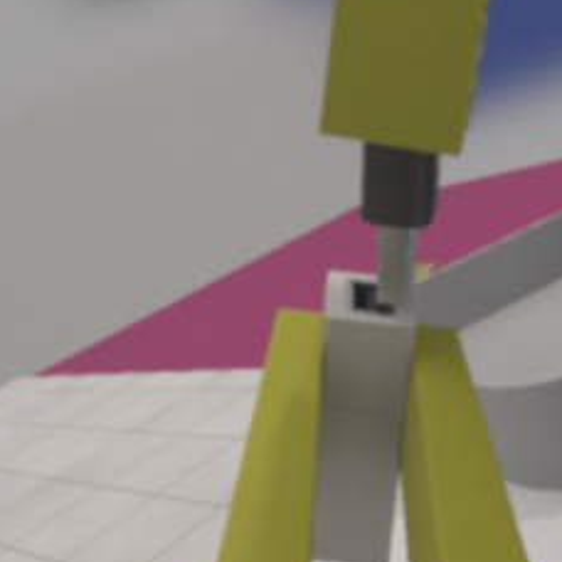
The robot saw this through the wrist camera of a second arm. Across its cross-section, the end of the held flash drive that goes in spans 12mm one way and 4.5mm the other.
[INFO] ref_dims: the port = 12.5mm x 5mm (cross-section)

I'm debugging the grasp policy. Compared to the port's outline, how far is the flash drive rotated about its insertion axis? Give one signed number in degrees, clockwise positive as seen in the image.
11°

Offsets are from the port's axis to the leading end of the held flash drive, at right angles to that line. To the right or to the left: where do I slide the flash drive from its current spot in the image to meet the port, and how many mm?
To the left, 4.0 mm

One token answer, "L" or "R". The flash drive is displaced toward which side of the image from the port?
R

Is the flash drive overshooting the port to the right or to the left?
right

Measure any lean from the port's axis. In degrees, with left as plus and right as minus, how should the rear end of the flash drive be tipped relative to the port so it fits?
-3°
